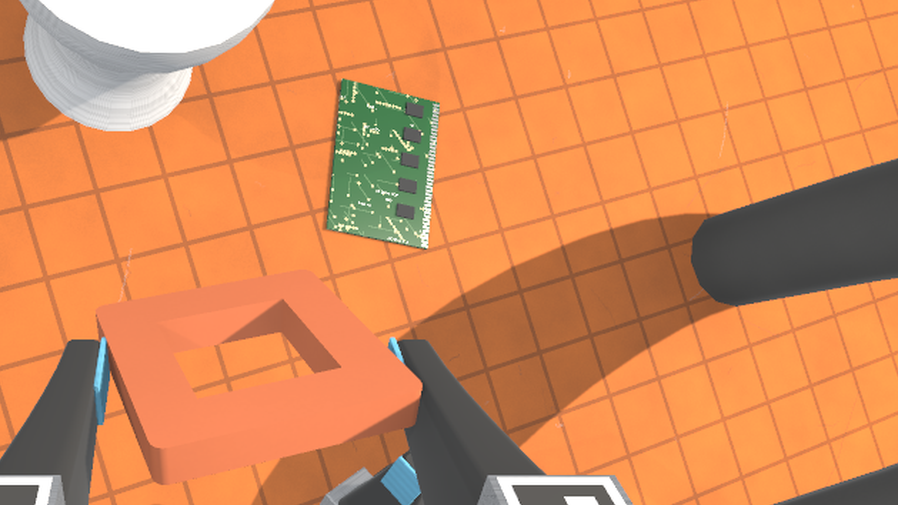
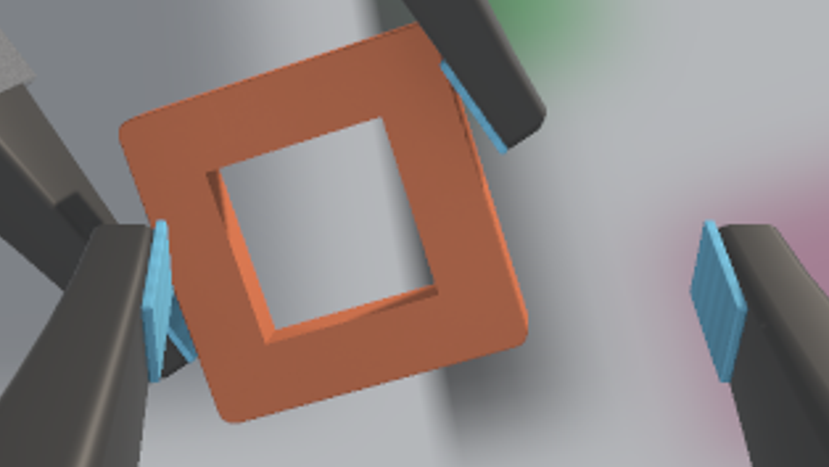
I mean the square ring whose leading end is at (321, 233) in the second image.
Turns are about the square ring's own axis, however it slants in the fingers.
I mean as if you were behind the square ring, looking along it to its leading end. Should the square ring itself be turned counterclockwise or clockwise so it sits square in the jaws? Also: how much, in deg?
17.1 degrees clockwise
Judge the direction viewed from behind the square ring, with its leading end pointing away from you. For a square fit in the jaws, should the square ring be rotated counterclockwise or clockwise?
Clockwise
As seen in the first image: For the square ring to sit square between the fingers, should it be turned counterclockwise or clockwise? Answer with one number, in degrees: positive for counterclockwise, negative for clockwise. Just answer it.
-17.1
